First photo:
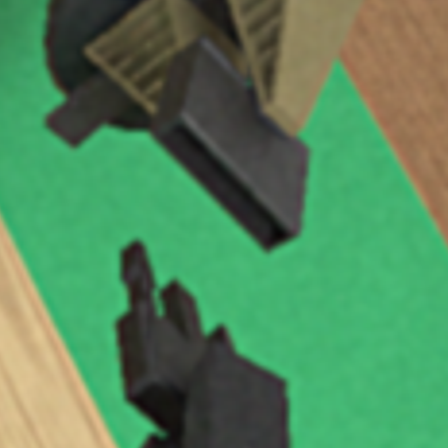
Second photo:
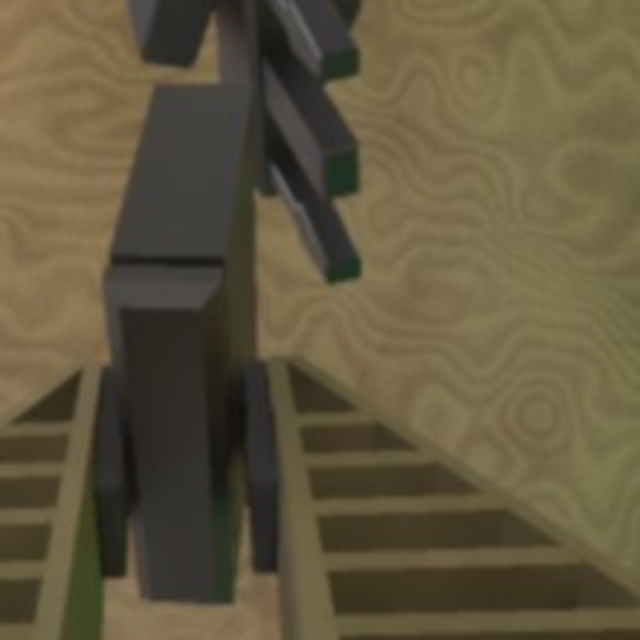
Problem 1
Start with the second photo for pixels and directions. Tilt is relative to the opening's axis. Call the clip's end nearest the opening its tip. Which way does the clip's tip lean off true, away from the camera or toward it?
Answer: Toward

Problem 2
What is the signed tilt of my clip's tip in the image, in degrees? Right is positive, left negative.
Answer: 19.0°

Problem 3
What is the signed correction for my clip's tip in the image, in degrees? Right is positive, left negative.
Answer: -19.0°

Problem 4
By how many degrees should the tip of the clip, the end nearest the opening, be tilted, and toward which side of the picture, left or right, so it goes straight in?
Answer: 19.0° to the left

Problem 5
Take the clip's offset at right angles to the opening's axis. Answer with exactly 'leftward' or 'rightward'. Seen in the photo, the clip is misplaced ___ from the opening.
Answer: rightward

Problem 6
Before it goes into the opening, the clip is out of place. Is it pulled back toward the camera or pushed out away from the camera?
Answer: Pushed out

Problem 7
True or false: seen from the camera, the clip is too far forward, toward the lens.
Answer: False
